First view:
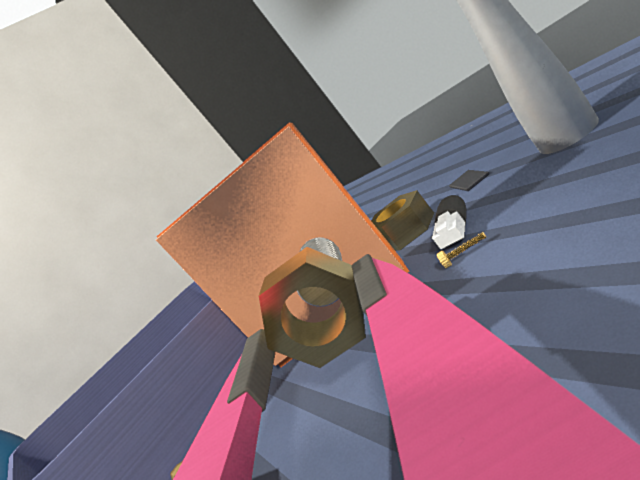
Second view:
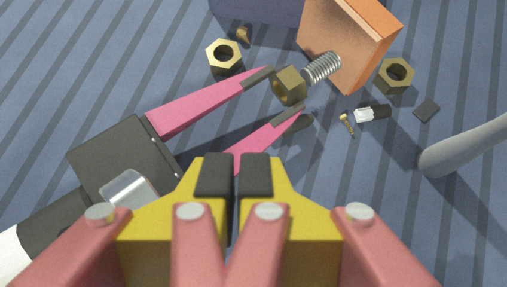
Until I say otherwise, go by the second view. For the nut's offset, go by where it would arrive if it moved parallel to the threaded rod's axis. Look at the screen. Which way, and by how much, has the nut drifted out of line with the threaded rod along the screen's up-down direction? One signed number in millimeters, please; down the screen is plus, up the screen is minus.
-2.6 mm

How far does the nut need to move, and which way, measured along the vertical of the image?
2.6 mm toward the bottom
